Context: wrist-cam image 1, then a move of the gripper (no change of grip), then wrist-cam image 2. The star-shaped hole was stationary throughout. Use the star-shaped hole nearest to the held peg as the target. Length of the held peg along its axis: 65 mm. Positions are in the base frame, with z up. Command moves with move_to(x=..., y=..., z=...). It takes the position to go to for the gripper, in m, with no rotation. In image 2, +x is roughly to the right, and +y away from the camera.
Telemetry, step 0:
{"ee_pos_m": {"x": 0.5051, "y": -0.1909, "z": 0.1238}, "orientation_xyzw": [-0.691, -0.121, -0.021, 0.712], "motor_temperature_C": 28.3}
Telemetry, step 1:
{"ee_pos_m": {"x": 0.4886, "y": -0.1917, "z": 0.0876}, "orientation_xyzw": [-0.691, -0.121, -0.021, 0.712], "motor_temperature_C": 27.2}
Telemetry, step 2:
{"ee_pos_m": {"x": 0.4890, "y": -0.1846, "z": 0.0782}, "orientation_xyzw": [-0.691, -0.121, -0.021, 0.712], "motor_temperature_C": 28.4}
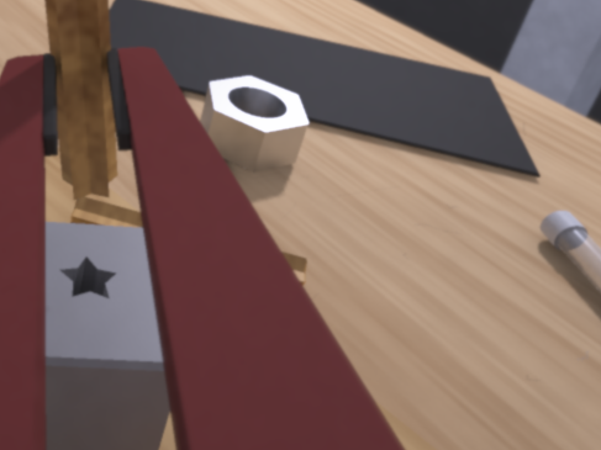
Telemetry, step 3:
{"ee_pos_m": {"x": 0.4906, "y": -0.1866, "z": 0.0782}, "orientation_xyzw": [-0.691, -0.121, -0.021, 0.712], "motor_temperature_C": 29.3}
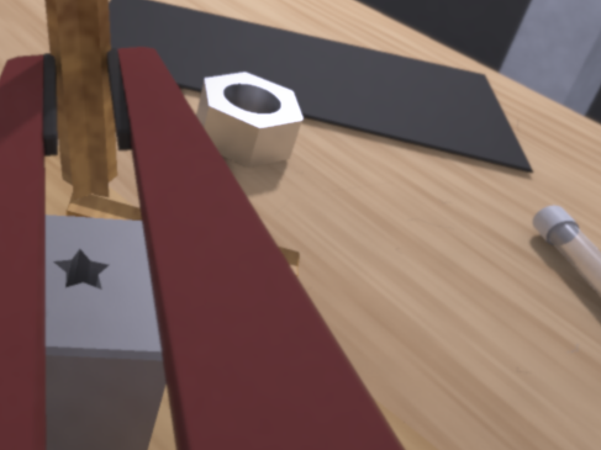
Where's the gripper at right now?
{"x": 0.4906, "y": -0.1866, "z": 0.0782}

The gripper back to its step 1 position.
move_to(x=0.4886, y=-0.1917, z=0.0876)

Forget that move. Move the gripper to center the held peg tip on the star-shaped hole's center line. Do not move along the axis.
move_to(x=0.4918, y=-0.1944, z=0.0782)

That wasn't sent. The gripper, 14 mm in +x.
move_to(x=0.5046, y=-0.1866, z=0.0782)
